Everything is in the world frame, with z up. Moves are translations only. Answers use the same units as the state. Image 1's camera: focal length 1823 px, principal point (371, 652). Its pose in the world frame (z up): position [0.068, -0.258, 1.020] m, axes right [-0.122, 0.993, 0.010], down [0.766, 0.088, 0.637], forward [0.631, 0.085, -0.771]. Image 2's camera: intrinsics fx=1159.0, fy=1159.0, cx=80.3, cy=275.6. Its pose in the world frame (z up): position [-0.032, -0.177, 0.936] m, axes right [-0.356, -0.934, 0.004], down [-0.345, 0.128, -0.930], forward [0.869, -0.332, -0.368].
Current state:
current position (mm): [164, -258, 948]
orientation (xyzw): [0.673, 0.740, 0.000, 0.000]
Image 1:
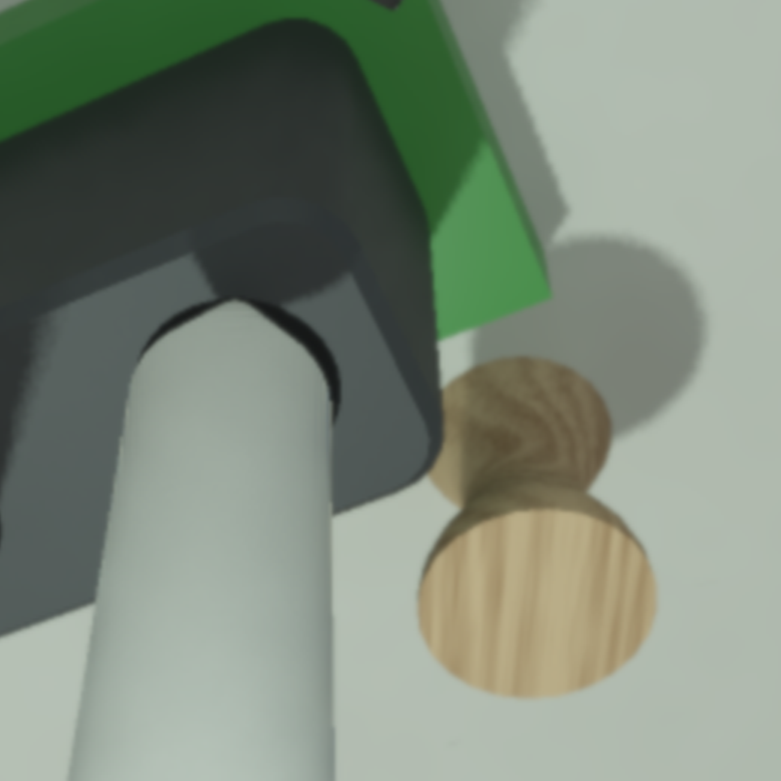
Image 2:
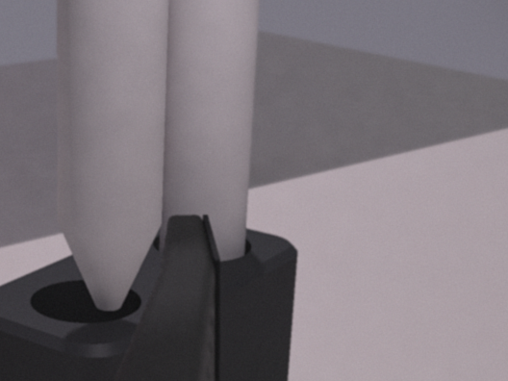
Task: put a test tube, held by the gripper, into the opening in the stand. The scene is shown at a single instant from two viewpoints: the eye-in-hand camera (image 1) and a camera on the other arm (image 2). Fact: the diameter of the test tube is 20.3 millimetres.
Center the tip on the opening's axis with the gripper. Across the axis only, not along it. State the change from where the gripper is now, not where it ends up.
[10, 1, 0]
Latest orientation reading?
[0.673, 0.740, 0.000, 0.000]
